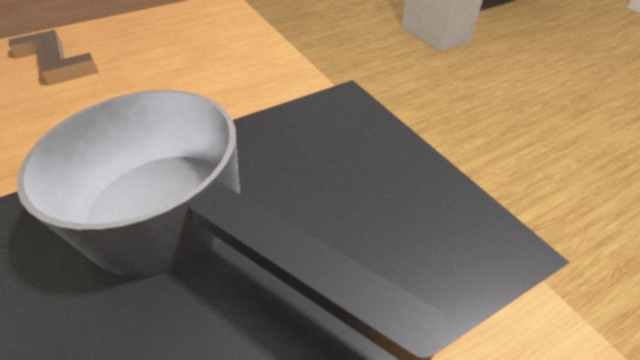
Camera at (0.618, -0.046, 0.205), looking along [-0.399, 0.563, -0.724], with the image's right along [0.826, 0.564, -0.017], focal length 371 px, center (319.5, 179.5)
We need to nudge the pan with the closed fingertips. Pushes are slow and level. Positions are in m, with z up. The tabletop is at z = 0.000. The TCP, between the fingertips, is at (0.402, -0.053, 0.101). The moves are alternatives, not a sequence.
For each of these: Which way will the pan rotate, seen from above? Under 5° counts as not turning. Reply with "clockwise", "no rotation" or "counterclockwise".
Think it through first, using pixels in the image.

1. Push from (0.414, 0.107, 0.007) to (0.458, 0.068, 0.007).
Center of mass: (162, 192)
Path: (225, 135) to (231, 185)
Looking along the push, its line passes 0.042 m left of the center of mass.
Pushing on the left turns it clockwise.
Answer: clockwise

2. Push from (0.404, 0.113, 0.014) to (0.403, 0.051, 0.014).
Center of mass: (162, 192)
Path: (220, 121) to (161, 162)
Looking along the push, its line passes 0.035 m right of the center of mass.
Pushing on the right turns it counterclockwise.
Answer: counterclockwise

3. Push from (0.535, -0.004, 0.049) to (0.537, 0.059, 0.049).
Center of mass: (162, 192)
Path: (227, 287) to (311, 201)
Looking along the push, its line passes 0.098 m right of the center of mass.
Pushing on the right turns it counterclockwise.
Answer: counterclockwise
